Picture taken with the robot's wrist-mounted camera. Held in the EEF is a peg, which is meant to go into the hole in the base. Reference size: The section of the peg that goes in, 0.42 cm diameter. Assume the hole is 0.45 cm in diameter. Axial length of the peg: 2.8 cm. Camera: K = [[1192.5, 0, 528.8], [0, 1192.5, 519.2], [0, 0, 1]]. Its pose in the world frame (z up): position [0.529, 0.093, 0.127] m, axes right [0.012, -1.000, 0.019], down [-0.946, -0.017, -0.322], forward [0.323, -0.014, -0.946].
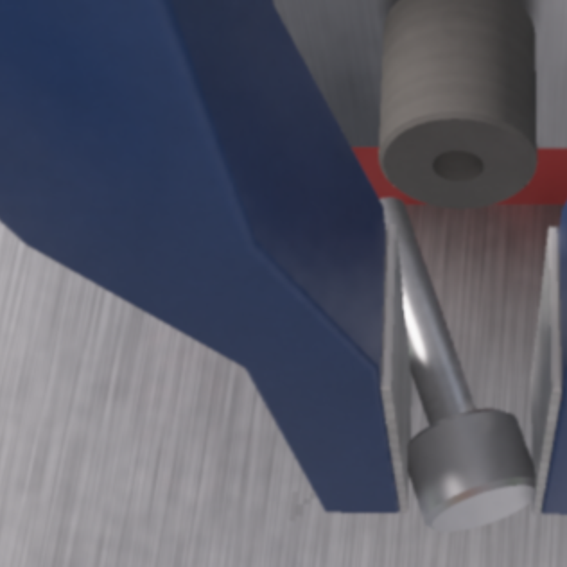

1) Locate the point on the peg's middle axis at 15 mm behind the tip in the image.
[434, 363]

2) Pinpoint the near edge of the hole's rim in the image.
[459, 150]

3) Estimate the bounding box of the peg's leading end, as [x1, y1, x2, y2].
[358, 197, 404, 226]

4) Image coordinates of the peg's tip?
[381, 212]

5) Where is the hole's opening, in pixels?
[458, 166]

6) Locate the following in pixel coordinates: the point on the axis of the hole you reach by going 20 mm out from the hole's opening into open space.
[455, 371]

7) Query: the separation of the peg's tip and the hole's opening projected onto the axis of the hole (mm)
4.9

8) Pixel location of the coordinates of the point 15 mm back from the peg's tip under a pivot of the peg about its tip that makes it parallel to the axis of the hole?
[376, 369]

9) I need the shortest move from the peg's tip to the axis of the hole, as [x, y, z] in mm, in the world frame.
[0.1, -6.5, -0.2]

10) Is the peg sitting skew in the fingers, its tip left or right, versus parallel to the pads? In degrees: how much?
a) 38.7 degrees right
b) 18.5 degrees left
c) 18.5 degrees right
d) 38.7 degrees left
b

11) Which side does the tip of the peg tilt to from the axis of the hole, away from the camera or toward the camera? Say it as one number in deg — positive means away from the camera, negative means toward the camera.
-0.9

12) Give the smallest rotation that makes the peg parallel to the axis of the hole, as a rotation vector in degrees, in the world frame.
[0, 2, -18]

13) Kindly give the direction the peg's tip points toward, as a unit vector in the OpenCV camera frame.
[-0.32, -0.91, 0.26]

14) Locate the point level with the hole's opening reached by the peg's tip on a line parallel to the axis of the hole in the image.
[383, 164]

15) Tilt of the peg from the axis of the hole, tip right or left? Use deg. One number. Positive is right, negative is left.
-18.6

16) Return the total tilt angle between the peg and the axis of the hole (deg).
18.6
